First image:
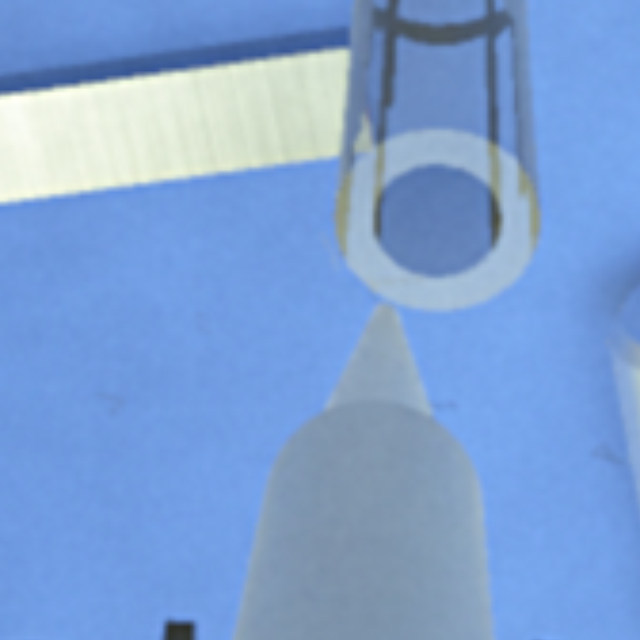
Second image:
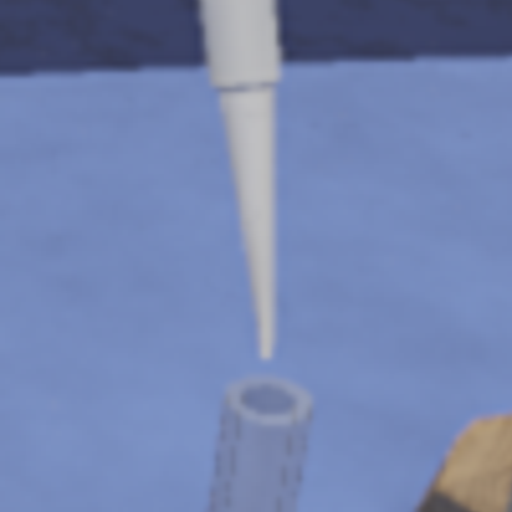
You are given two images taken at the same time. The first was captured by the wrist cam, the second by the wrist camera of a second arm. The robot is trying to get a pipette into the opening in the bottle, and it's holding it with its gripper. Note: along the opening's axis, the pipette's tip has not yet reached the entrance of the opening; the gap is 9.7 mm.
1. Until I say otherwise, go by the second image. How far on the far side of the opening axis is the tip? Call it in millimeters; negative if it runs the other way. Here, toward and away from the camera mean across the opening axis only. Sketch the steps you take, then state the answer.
The second image: tip at (267, 357), opening at (269, 400)
The first image: tip at (385, 314), opening at (437, 221)
Let g be the gap along the axis, d the offset away from the second image's camera, and s the offset to the right in the second image
s ≈ -1.3 mm
In the second image it looks 6.4 mm out along the axis: 0.85 g + 0.53 d = 6.4
In the first image it looks 6.2 mm out along the axis: 0.48 g - 0.65 d + 0.59 s = 6.2
Solving: g = 9.7 mm, d = -3.5 mm
=> -3.5
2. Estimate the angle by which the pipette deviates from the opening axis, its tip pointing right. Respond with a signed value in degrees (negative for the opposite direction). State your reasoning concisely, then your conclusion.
Tip at (267, 357)
50 mm back along its center line: (240, 30)
If it were straight, that would be at (306, 51)
The difference has a component of 70.2 px left
At about 6.93 px/mm, that's 70.2 / 6.93 = 10.1 mm
Its back end leans asin(10.1 / 50) = 12° that way, so its tip points right
=> +12
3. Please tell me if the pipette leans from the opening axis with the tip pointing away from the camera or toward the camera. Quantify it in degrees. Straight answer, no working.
14° toward
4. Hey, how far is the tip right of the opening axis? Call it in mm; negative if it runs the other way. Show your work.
Tip at (267, 357), opening at (269, 400)
Gap along the axis ≈ 9.7 mm
Pushed straight in, it lands at (259, 410)
Its miss has a component of 8.2 px left
Scale that way ≈ 6.32 px/mm
Offset = 8.2 / 6.32 = 1.3 mm
=> -1.3
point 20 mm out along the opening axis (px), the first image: (435, 377)
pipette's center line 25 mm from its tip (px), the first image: (378, 413)
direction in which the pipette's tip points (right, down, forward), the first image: [0.05, -0.13, 0.99]
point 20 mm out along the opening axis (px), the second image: (285, 289)
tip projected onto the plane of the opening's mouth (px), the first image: (388, 242)
